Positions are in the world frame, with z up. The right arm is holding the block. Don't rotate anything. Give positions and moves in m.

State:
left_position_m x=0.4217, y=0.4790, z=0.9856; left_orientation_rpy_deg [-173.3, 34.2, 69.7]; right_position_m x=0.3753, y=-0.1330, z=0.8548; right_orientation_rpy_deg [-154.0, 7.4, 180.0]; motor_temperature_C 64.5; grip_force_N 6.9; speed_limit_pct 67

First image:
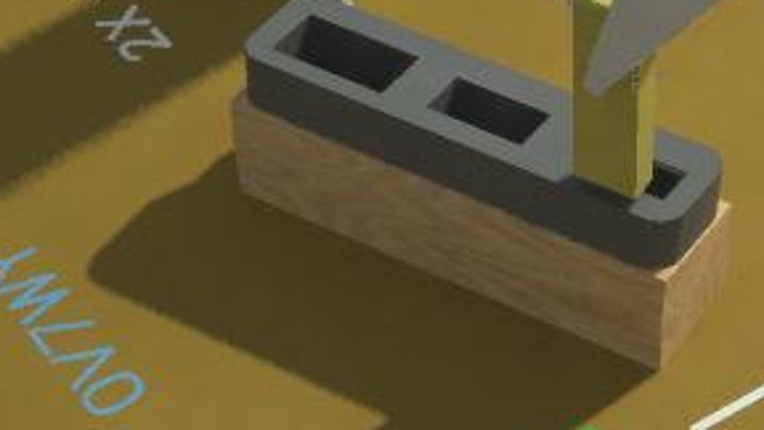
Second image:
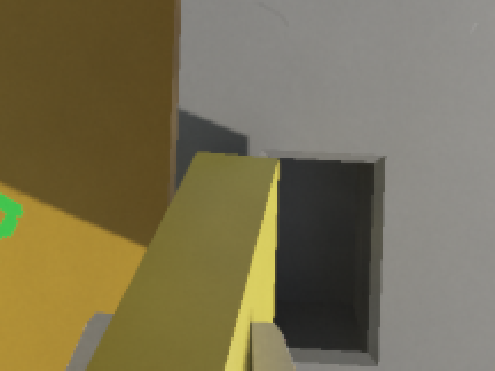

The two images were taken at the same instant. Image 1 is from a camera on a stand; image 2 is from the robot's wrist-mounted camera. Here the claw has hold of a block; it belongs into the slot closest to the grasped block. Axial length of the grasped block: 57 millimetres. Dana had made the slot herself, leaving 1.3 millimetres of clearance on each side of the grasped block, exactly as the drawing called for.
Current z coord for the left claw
0.9856 m
